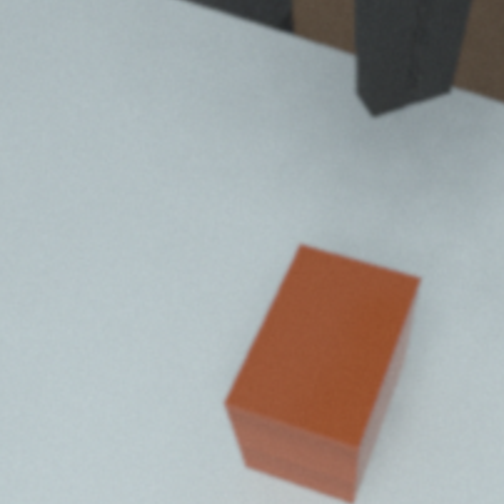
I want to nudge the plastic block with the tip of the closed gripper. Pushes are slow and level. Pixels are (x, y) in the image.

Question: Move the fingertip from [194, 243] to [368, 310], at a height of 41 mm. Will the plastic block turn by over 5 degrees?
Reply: Yes.
